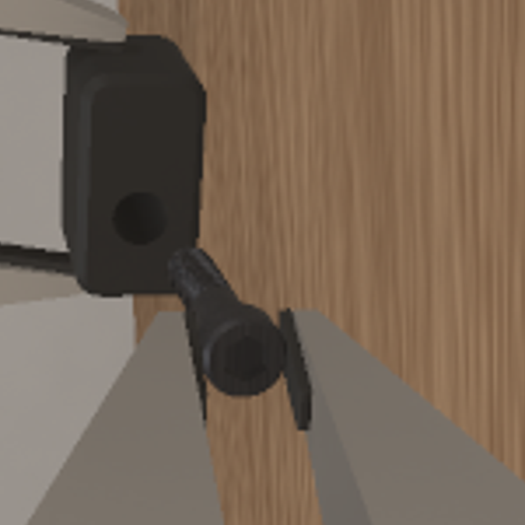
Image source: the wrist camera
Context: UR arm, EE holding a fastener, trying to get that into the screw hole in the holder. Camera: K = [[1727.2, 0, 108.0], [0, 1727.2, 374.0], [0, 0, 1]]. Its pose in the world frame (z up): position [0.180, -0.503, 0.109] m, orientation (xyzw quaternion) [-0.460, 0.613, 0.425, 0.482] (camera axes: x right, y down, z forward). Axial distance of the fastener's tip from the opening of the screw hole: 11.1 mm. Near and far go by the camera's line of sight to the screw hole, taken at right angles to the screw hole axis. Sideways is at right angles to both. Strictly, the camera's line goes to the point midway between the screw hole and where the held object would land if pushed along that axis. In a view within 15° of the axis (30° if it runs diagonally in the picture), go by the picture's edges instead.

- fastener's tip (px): (189, 268)
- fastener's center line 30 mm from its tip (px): (240, 350)
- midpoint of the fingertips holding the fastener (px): (235, 327)
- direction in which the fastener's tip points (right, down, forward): [-0.14, -0.35, 0.93]
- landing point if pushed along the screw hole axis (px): (176, 238)
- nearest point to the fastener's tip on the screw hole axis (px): (152, 247)
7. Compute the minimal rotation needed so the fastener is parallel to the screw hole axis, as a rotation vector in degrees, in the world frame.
[-1, 1, -3]
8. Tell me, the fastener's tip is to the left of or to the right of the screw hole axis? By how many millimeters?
right, 3 mm
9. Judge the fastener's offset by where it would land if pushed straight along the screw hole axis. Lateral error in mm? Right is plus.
3 mm
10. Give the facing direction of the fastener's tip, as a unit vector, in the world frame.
[0.54, 0.84, -0.05]
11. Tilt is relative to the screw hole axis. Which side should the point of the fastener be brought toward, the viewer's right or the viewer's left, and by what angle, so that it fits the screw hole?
The viewer's right, 3°
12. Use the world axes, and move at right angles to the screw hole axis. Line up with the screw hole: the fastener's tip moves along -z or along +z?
+z
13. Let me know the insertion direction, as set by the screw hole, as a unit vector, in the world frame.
[0.59, 0.80, -0.08]
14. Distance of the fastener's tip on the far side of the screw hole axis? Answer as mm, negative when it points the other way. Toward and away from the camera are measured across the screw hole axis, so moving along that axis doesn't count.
5
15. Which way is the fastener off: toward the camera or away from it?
Away from the camera, 5 mm.
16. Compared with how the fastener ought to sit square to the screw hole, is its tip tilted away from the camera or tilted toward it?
Away from the camera
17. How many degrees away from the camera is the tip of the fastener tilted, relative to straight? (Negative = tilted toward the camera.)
3°
